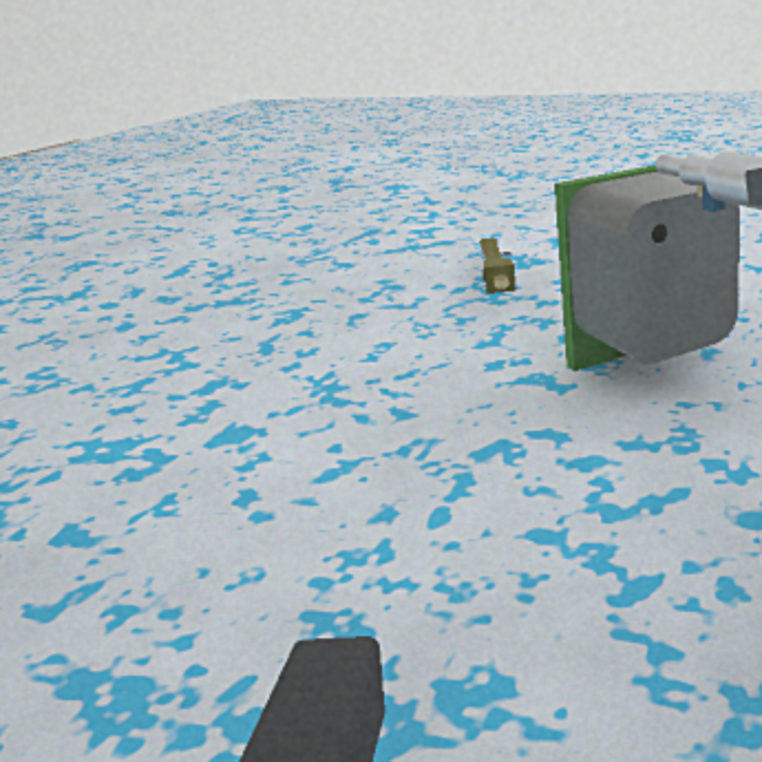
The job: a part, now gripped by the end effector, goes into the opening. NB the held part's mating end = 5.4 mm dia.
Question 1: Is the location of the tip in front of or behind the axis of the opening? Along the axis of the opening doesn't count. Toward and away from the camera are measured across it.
In front

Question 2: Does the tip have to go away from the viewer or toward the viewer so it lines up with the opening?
Away
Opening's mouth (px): [659, 233]
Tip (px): [662, 163]
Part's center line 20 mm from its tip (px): [709, 173]
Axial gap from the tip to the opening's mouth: 0.6 mm
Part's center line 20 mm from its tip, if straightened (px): [708, 174]
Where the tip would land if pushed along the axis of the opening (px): [661, 163]
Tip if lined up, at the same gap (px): [661, 234]
